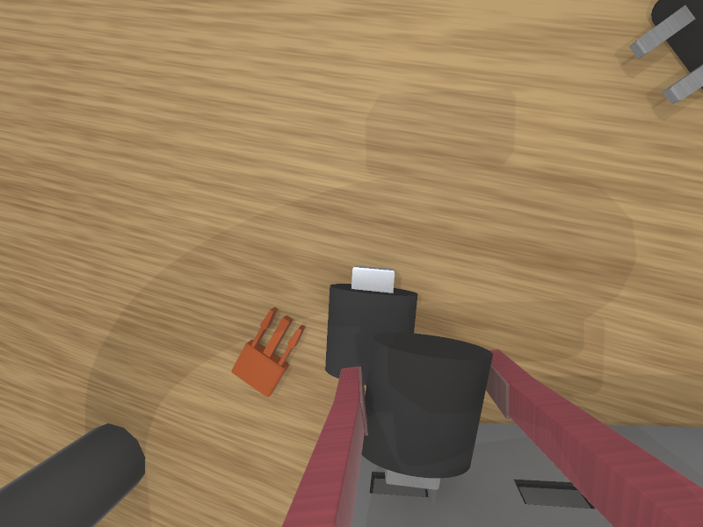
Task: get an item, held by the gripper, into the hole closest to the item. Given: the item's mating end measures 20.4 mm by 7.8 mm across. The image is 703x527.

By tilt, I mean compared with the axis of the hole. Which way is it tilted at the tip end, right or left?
left

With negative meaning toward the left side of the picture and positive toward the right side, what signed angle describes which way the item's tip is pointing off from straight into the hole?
-13.5°

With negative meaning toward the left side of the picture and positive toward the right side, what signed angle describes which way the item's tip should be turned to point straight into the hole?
+13.5°

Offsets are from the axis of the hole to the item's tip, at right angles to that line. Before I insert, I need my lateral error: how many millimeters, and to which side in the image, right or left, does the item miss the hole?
5 mm, right

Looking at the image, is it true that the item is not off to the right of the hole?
No

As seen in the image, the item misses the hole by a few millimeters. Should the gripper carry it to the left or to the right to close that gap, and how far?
To the left, 5 mm

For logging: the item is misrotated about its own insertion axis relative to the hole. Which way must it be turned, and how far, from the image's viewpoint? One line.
clockwise 9.4 degrees

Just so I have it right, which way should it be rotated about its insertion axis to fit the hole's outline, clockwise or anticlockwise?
Clockwise

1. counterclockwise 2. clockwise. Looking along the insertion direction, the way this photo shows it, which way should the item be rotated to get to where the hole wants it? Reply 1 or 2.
2
